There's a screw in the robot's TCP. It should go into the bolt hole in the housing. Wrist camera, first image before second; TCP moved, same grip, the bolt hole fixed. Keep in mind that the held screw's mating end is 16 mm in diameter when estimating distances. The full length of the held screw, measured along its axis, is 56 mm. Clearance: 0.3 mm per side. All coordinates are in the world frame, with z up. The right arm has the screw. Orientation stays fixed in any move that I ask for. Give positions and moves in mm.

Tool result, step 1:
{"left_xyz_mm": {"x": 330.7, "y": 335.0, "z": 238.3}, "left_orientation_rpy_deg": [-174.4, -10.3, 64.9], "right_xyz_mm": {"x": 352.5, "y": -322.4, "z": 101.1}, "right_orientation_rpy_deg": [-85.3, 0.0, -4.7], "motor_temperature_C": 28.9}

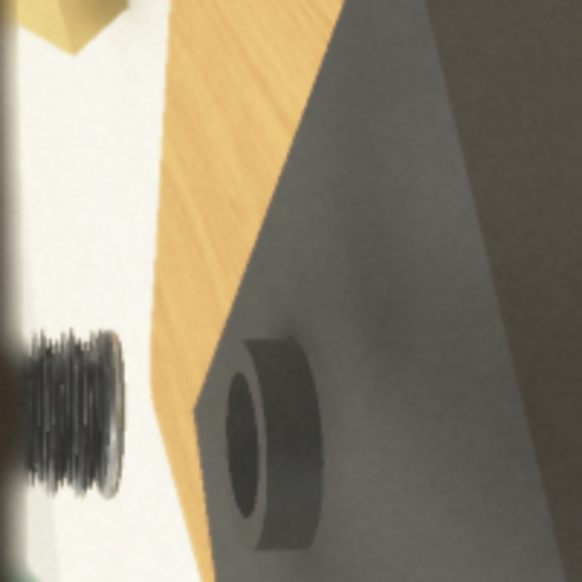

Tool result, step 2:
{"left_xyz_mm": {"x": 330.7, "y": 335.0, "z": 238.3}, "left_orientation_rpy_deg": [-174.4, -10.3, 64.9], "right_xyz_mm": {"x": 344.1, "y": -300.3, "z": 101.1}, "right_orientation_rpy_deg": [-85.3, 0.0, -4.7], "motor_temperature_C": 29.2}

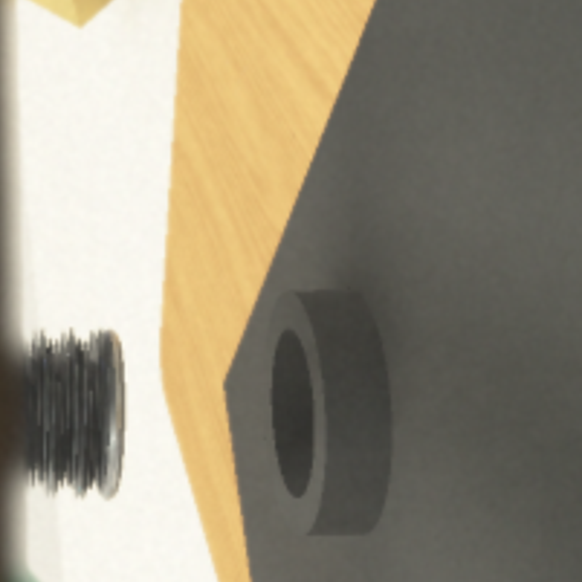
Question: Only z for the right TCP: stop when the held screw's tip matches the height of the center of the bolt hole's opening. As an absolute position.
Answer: {"x": 344.1, "y": -300.3, "z": 82.3}
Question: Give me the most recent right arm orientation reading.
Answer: [-85.3, 0.0, -4.7]
